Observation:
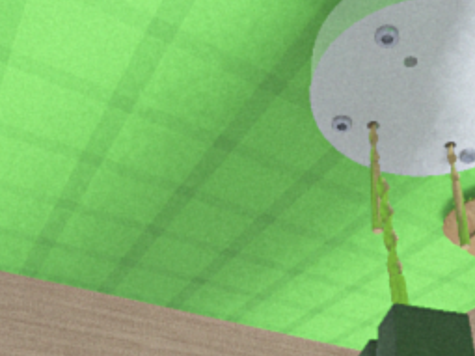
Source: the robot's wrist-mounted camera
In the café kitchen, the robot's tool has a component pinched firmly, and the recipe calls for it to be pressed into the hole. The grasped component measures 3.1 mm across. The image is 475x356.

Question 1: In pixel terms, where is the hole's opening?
(410, 61)
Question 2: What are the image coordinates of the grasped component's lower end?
(382, 180)
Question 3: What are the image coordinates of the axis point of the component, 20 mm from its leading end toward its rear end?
(391, 245)
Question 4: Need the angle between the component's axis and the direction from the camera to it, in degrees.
40
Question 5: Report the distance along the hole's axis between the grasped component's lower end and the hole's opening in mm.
42.7 mm
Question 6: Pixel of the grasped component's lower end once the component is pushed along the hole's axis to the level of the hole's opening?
(375, 54)
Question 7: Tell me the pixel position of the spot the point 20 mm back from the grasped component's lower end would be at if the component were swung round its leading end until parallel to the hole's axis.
(386, 258)
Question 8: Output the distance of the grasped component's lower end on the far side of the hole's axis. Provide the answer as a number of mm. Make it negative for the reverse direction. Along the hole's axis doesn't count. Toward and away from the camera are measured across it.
-3.6
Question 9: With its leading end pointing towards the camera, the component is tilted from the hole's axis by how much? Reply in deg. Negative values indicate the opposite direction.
-13
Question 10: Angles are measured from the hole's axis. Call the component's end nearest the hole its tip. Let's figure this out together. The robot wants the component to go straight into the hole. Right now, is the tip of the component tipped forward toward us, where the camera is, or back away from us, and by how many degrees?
Back away from us, 13 degrees.
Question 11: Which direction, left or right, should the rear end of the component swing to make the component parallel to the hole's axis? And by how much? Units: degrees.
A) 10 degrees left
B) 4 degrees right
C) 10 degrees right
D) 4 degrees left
D
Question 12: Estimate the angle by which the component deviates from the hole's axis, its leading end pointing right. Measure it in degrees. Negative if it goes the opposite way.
-4
